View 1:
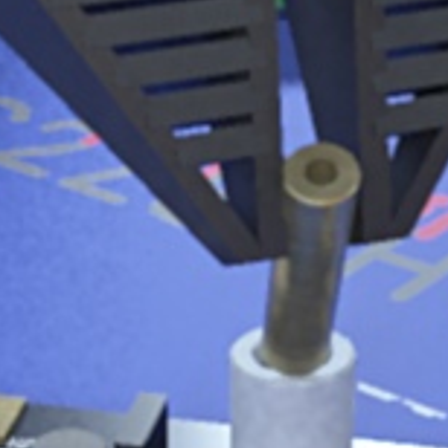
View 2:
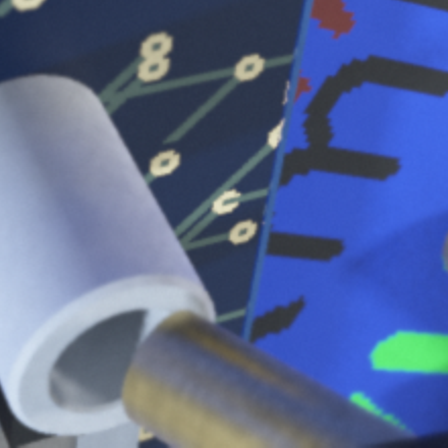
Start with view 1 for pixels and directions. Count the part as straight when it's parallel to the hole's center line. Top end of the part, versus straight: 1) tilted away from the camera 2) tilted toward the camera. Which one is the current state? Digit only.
2
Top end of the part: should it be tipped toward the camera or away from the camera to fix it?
away
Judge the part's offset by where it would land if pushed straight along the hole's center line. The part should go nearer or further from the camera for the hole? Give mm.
Further, 2 mm.
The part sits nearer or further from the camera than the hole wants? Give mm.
Nearer, 2 mm.
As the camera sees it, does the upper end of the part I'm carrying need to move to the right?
No
